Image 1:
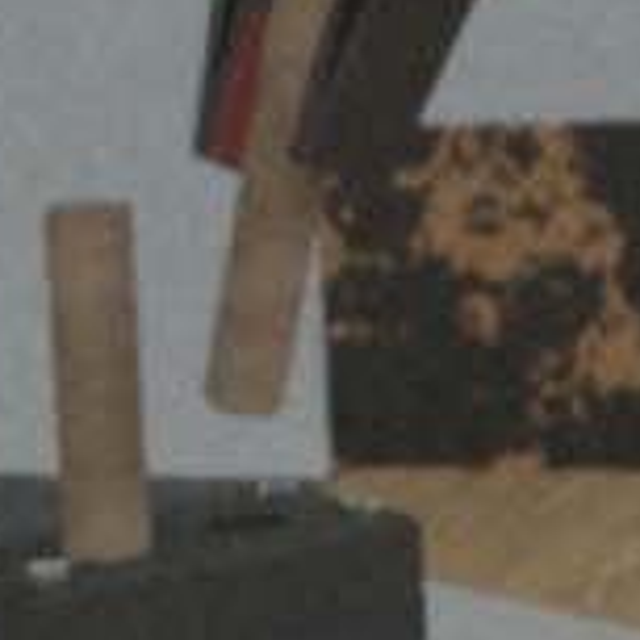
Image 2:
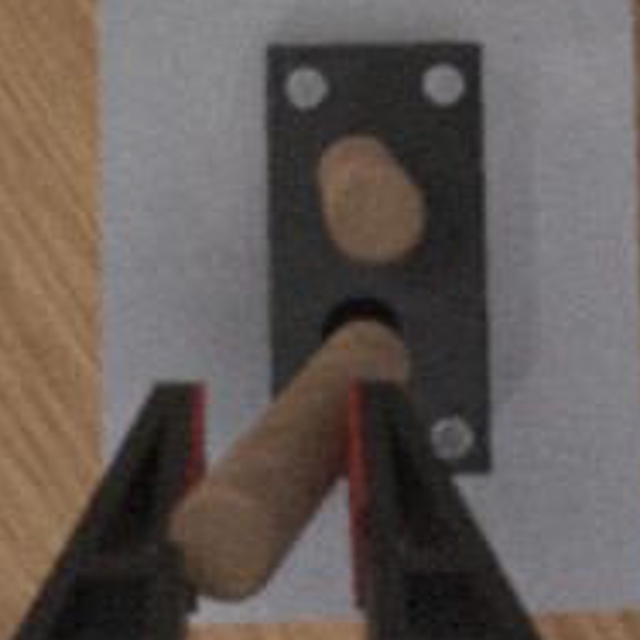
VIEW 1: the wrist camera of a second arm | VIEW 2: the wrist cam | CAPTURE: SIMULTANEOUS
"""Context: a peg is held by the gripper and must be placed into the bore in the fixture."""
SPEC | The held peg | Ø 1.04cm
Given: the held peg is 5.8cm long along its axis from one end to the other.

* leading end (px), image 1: [241, 403]
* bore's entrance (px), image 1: [247, 522]
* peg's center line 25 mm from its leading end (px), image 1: [277, 215]
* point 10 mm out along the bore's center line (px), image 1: [243, 445]
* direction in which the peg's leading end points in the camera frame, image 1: [-0.21, 0.94, 0.27]
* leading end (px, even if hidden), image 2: [368, 362]
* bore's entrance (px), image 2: [361, 337]
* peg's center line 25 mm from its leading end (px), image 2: [316, 427]
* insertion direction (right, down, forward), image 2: [-0.04, 0.06, 1.00]
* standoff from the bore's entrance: 15.3 mm
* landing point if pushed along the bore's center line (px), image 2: [362, 337]
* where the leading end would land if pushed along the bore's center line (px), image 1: [248, 522]
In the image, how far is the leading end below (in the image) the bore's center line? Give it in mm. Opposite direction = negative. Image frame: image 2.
0.1
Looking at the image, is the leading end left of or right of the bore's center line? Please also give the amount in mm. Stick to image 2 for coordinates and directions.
0.1 mm right
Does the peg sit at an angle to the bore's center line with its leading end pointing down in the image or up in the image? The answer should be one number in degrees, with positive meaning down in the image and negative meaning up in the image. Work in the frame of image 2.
-4.6
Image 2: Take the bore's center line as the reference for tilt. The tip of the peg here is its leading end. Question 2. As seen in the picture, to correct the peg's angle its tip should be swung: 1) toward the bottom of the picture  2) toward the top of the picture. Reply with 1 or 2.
1
